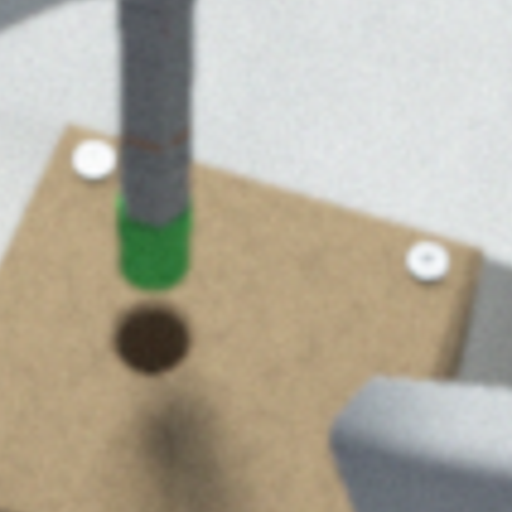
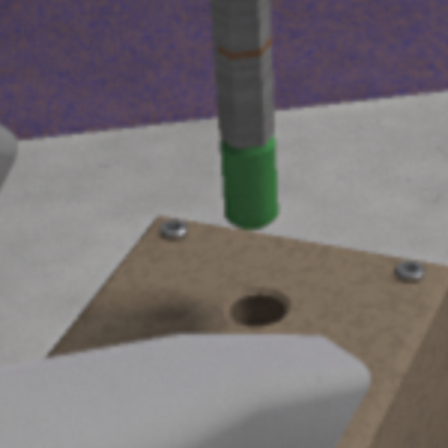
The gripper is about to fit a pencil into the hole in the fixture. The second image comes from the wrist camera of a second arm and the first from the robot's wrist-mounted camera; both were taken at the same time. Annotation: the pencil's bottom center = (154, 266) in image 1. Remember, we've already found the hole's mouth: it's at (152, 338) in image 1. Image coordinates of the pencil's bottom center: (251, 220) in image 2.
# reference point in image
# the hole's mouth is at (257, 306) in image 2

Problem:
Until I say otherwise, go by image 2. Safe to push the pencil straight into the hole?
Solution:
Yes. It's lined up and straight, so push it straight in.

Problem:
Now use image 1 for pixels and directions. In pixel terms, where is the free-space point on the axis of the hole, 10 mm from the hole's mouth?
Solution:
(153, 288)

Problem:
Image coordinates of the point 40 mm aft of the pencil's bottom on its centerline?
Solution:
(156, 25)

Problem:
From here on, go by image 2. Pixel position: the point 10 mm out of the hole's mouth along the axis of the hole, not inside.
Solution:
(254, 247)

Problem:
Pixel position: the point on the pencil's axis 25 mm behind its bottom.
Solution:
(242, 51)

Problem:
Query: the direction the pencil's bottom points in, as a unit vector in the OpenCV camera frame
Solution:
[0.03, 0.80, 0.61]

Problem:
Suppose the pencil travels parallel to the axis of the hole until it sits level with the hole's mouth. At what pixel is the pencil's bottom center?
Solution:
(256, 307)

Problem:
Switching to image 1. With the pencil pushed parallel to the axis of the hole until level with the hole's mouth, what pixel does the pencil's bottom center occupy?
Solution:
(153, 338)
